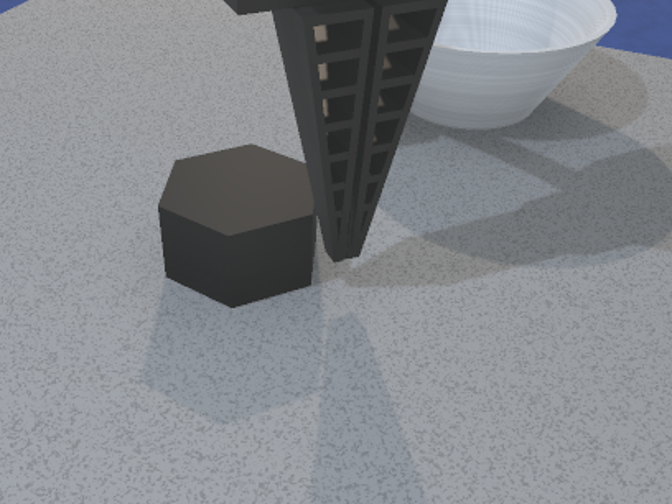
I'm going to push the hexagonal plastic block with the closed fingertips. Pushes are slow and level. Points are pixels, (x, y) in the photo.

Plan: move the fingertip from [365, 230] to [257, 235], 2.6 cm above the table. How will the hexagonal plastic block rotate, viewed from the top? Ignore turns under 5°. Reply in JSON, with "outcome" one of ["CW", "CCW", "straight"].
{"outcome": "CW"}

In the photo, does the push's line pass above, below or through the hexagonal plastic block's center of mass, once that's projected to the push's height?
Below it

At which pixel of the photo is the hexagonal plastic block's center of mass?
[242, 222]

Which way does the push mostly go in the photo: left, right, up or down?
left
